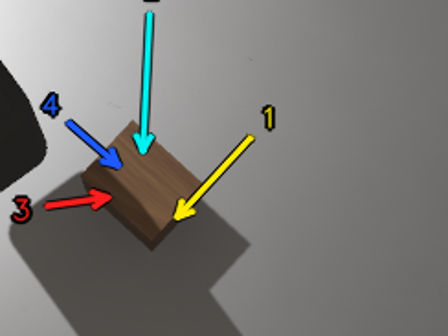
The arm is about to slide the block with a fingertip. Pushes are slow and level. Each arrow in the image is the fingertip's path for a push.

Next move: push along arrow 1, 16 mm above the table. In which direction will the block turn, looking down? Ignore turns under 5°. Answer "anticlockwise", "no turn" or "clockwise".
clockwise
